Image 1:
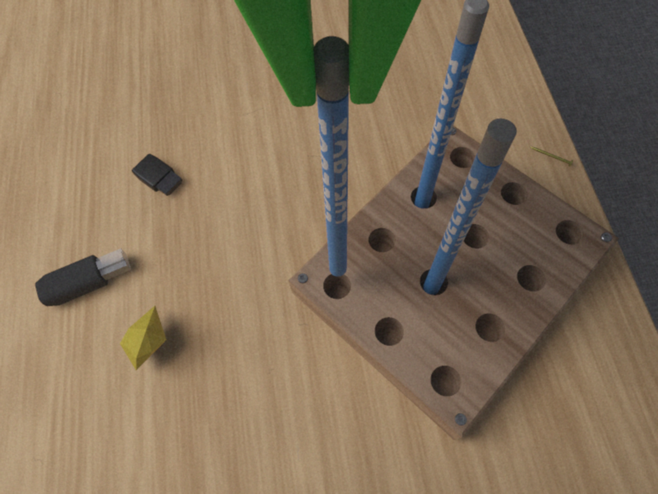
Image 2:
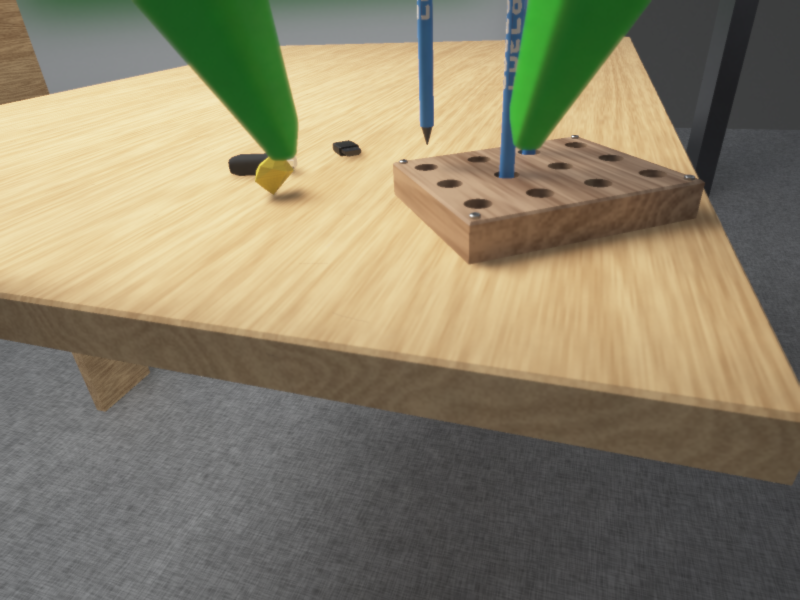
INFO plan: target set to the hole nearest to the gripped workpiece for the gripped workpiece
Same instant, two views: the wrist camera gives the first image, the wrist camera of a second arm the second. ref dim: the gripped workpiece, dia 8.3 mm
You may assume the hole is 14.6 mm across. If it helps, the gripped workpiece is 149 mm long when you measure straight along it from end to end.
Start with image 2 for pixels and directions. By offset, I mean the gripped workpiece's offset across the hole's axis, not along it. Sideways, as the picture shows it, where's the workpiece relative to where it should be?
Too far right
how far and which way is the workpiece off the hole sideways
0.8 mm right
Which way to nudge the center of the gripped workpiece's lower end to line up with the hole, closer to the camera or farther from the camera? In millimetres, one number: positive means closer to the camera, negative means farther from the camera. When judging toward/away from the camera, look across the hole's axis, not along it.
-0.4
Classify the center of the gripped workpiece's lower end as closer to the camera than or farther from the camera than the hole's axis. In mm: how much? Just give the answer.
0.4 mm closer
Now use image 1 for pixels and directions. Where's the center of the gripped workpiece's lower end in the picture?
(338, 276)
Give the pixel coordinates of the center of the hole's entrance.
(337, 285)
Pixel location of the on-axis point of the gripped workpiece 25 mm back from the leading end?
(337, 256)
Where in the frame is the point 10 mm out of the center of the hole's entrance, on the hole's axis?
(336, 279)
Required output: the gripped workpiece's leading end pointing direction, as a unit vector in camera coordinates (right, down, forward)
[0.03, 0.41, 0.91]
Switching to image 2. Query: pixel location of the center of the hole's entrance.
(426, 167)
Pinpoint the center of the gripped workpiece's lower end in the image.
(427, 144)
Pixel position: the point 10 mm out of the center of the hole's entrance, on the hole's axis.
(426, 150)
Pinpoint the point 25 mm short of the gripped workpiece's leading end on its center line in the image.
(426, 100)
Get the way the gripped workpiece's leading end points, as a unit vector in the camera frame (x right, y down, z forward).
[0.04, 0.86, 0.51]
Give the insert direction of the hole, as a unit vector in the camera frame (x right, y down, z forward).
[0.05, 0.86, 0.51]
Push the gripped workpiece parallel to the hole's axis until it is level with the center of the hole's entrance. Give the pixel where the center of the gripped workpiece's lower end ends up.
(427, 167)
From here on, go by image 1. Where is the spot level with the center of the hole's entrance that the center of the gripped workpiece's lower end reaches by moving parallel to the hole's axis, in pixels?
(338, 285)
